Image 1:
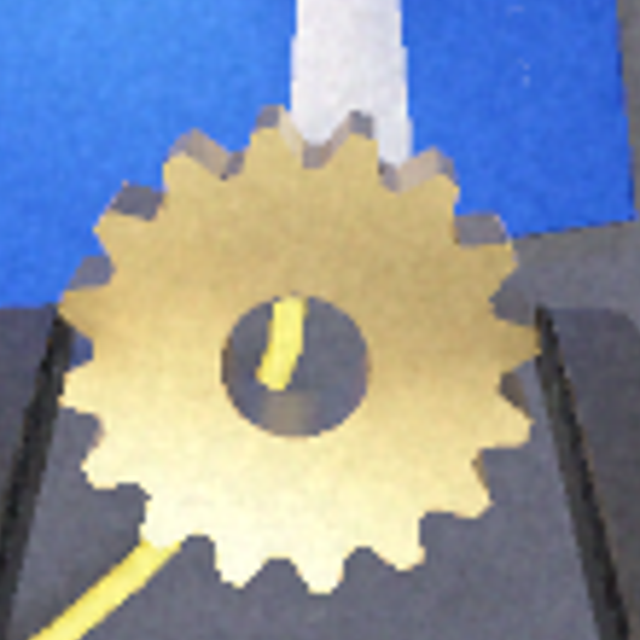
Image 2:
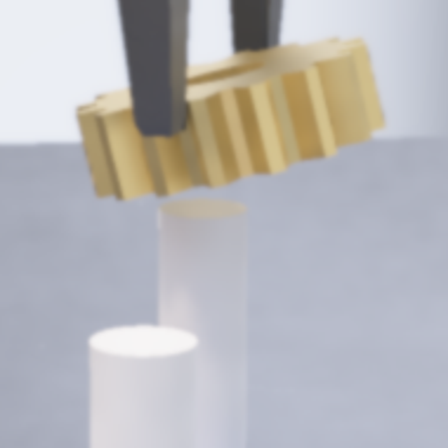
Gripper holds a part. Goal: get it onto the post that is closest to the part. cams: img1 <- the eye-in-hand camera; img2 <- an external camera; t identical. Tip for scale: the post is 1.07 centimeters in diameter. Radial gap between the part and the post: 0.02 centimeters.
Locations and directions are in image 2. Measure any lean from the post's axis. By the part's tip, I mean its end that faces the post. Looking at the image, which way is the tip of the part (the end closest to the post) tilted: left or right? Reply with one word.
right
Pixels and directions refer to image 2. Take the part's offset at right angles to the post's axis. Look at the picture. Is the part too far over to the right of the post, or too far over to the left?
right
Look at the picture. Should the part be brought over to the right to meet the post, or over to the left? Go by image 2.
left
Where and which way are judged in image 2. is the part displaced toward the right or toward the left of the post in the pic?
toward the right
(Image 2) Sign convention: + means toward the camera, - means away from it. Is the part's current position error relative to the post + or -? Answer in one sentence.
The error is +.
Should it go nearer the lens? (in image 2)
No
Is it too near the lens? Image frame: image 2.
Yes
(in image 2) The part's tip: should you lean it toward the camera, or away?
away
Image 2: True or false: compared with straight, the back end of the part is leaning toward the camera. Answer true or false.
false
